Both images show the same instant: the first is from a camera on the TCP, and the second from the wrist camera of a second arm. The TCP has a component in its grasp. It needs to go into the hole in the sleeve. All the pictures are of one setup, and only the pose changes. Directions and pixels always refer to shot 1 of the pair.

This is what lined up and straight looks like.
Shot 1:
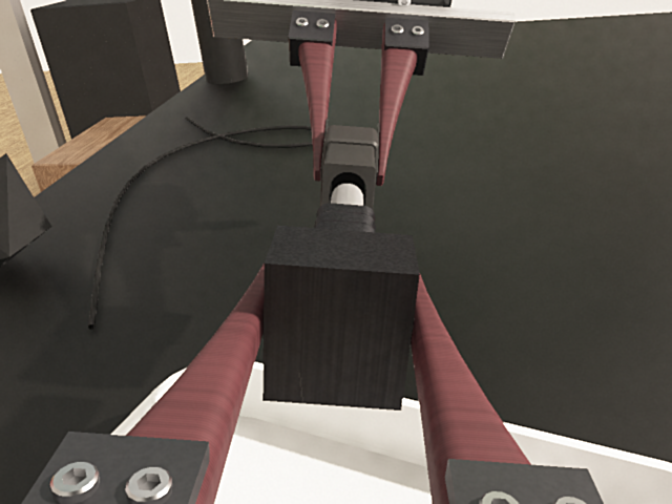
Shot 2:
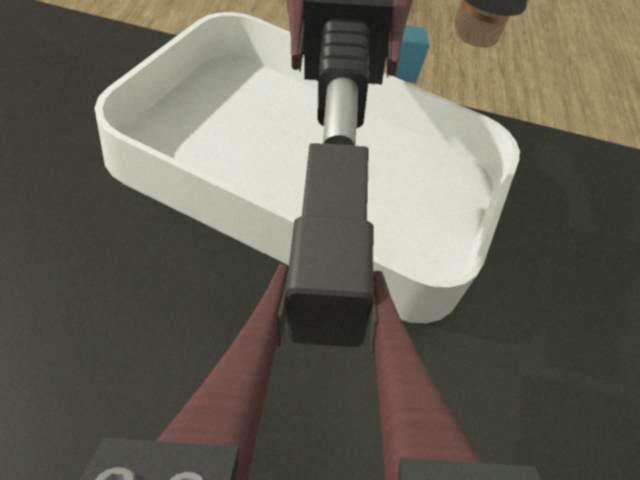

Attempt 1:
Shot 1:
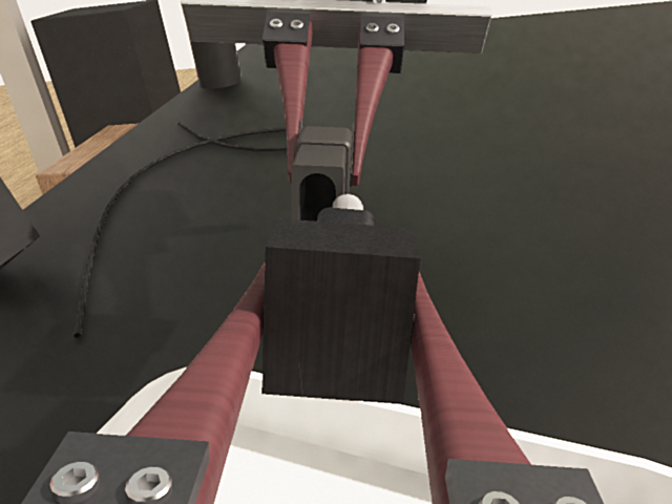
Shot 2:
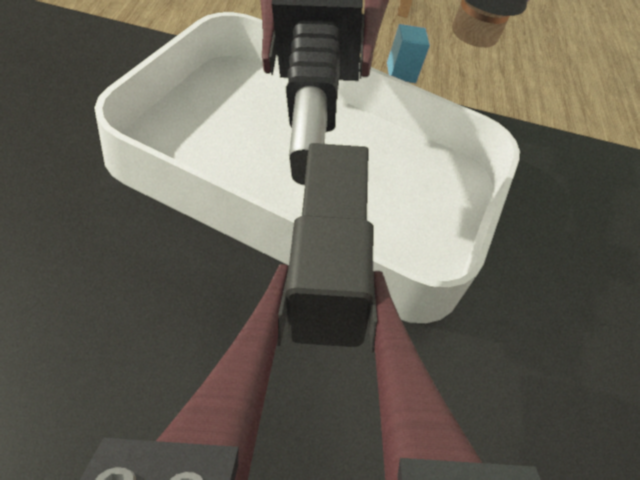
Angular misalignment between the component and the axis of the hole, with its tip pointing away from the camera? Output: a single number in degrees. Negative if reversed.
5.2
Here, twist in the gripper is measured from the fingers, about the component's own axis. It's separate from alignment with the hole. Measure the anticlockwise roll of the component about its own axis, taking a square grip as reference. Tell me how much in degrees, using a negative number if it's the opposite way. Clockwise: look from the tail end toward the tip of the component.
0.0
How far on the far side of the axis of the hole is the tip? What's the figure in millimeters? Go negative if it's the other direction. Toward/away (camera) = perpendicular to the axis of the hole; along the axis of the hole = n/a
2
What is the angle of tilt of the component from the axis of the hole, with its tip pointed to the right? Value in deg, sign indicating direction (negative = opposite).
0.6
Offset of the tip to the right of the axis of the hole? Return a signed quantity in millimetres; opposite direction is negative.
9
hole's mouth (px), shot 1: (317, 205)
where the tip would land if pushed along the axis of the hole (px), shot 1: (346, 217)

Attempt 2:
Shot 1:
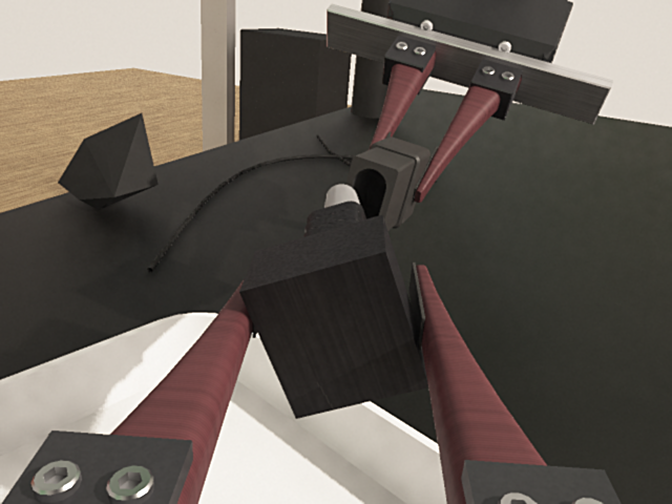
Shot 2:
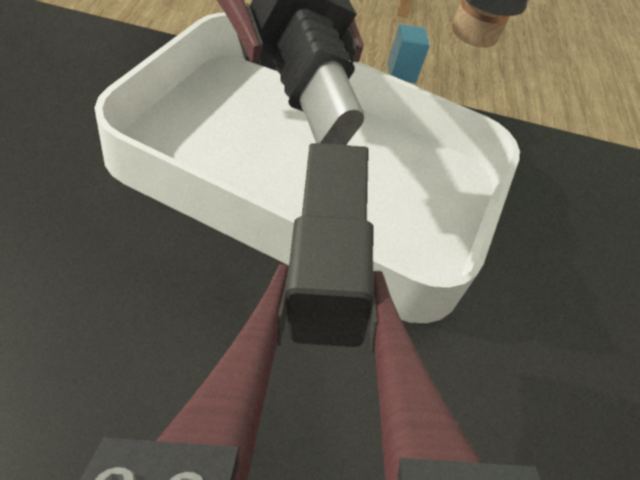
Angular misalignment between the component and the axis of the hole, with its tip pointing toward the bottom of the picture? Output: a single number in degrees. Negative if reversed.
-7.7
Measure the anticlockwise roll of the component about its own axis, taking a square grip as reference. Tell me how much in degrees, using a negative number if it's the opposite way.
21.6
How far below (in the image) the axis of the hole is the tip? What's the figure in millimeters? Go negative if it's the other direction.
0
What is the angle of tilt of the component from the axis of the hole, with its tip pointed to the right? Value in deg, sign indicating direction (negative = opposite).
-17.4
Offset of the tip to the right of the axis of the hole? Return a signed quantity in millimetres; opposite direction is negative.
-1
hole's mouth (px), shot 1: (365, 199)
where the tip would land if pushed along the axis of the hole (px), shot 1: (364, 200)

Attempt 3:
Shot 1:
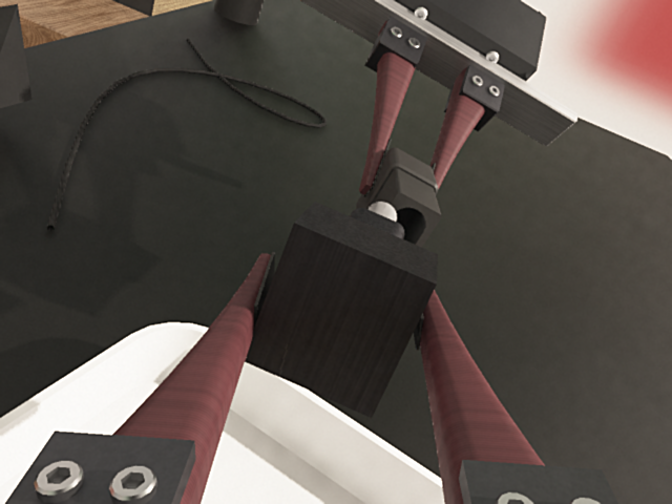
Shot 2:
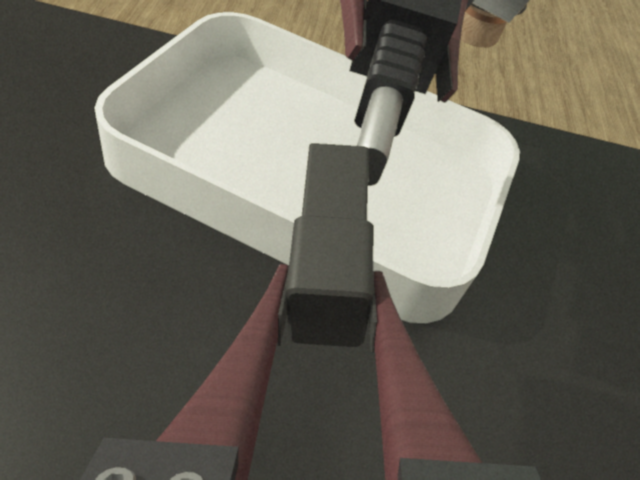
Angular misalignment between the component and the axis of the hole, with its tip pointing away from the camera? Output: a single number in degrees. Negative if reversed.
9.0
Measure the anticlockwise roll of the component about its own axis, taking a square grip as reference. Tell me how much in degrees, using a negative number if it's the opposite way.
-17.5
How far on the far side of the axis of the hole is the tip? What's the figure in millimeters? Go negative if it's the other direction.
-4
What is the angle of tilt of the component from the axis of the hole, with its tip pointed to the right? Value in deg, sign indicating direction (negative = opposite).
6.5
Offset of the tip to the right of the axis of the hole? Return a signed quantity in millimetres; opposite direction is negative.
-7
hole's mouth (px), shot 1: (399, 236)
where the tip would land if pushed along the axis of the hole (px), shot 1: (375, 225)

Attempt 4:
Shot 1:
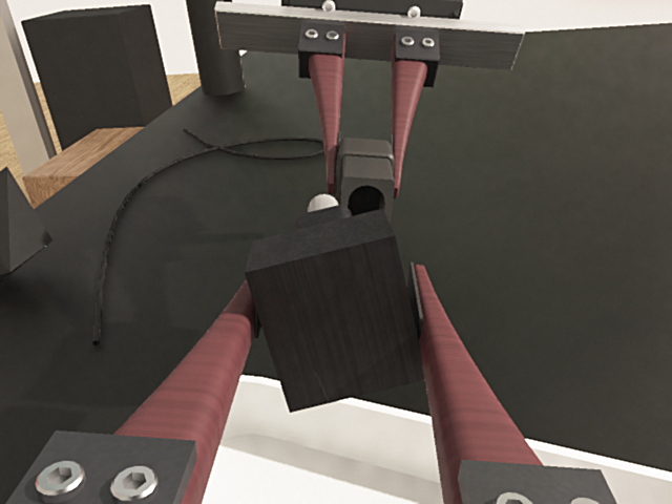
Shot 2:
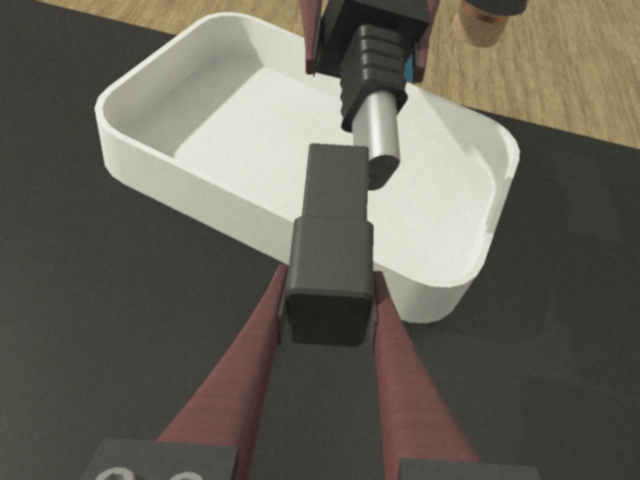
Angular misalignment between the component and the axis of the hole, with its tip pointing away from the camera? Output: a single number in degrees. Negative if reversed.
4.4
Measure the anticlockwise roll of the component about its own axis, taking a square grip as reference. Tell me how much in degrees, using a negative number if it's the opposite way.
17.5
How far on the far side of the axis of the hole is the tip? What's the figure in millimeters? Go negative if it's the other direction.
1
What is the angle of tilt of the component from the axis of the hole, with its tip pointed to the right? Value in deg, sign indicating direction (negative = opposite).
-4.1
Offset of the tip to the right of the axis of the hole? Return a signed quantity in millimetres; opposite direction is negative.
-11
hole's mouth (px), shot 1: (365, 218)
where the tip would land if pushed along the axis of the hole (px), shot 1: (328, 220)
